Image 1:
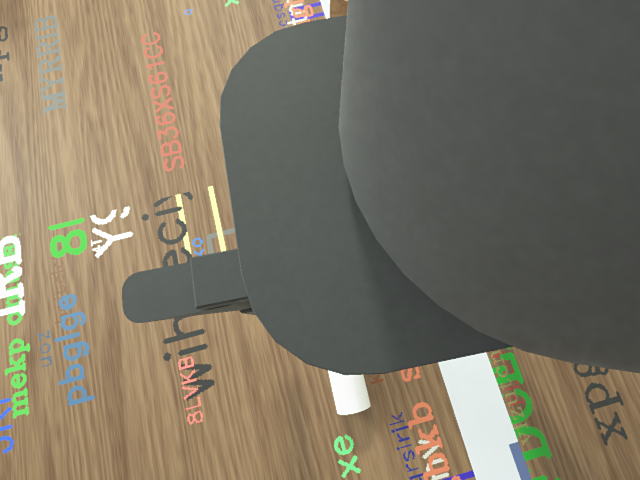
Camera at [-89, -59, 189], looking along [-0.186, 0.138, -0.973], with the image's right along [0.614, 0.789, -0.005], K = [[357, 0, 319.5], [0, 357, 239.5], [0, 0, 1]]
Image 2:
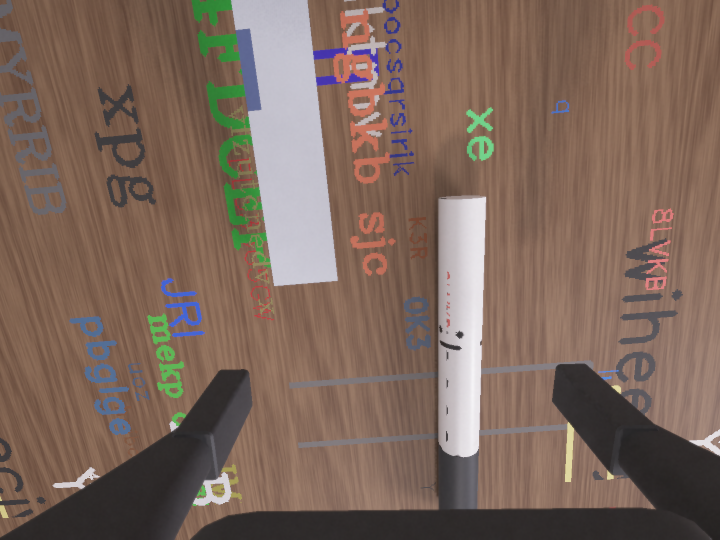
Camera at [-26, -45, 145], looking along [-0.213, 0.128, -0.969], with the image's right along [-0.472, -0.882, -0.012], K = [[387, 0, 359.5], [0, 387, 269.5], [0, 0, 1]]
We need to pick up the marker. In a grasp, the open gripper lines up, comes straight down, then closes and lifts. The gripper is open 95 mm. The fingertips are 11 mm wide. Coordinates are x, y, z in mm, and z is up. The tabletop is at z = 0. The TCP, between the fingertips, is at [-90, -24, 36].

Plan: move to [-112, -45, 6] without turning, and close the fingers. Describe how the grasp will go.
It's held firmly, and lifts cleanly.

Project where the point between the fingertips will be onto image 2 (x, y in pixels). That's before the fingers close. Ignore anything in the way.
[465, 367]
